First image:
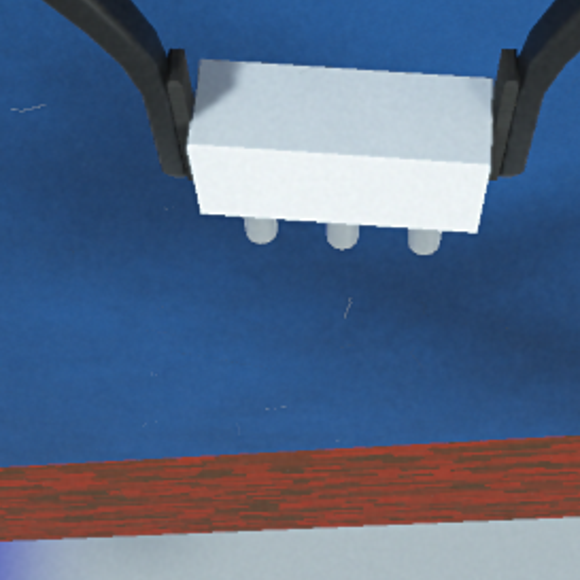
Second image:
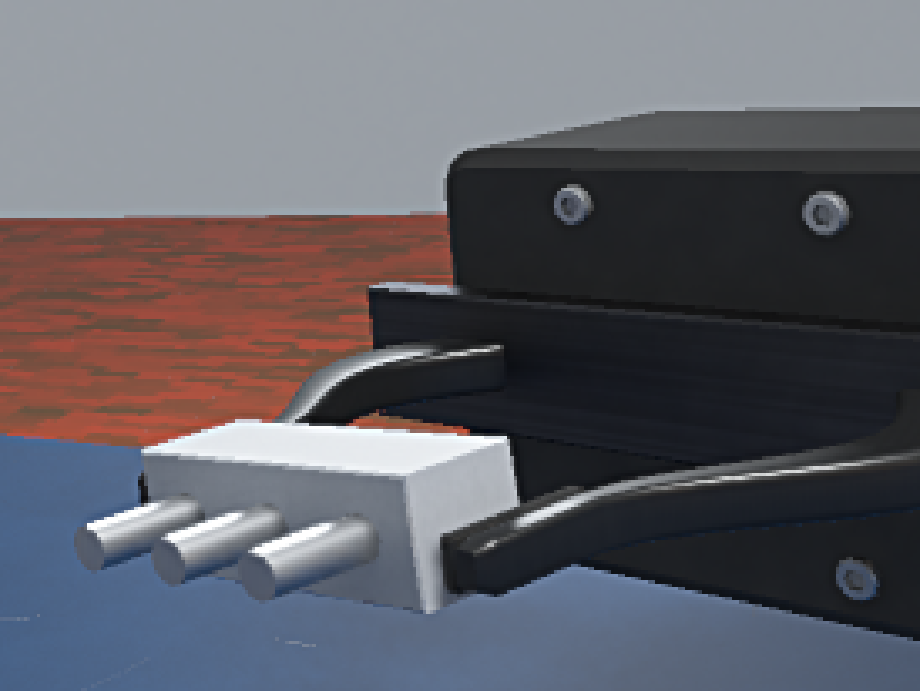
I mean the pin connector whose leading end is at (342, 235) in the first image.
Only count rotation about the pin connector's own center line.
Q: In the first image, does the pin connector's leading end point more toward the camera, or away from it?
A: away
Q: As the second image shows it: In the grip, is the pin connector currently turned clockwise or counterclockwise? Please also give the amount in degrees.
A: counterclockwise, 5°
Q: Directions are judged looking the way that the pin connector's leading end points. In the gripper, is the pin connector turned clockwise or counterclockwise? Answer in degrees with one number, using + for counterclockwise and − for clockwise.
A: -5
